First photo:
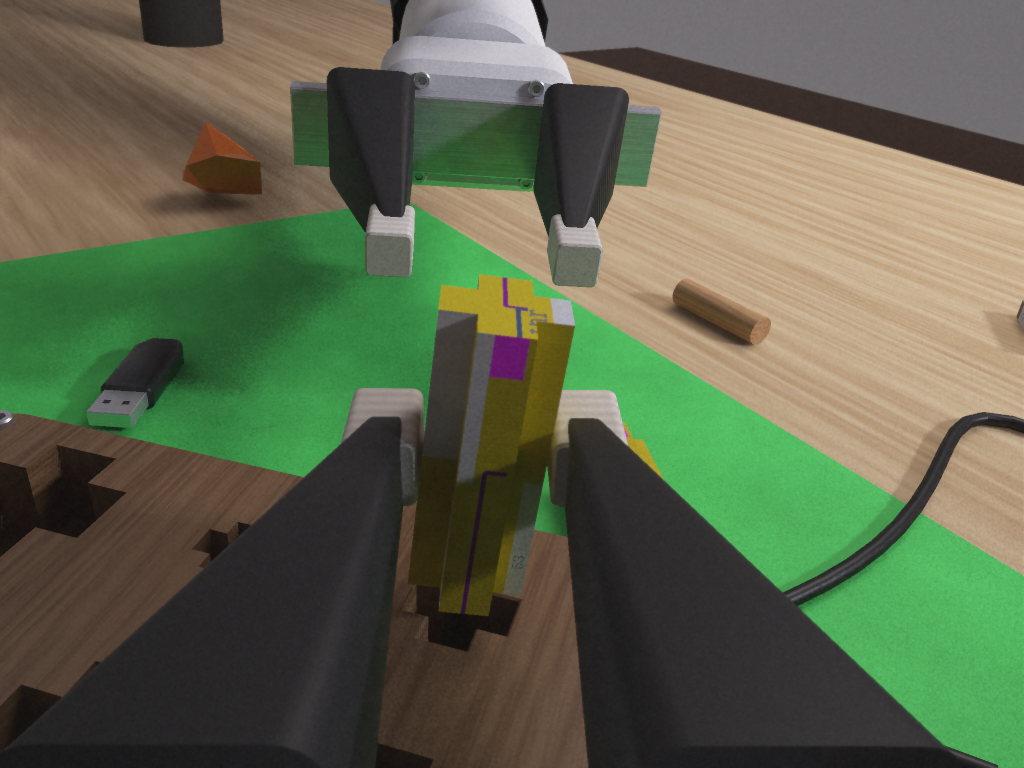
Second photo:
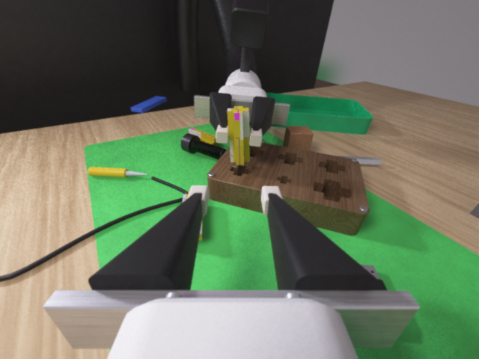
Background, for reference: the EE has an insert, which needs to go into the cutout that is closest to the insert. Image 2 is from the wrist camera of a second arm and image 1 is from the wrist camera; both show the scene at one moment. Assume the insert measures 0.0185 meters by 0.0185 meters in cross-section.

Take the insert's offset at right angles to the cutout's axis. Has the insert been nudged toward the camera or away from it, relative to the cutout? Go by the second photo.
Away from it
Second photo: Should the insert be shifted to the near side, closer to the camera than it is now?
Yes
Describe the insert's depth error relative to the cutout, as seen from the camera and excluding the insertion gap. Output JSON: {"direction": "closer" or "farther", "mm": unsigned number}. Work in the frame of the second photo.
{"direction": "farther", "mm": 3}
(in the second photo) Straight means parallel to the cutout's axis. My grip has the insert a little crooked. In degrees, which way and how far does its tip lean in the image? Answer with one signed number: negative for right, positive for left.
-4°
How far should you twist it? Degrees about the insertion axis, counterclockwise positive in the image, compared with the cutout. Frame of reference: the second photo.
-16
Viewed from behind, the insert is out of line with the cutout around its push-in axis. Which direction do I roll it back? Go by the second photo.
Clockwise
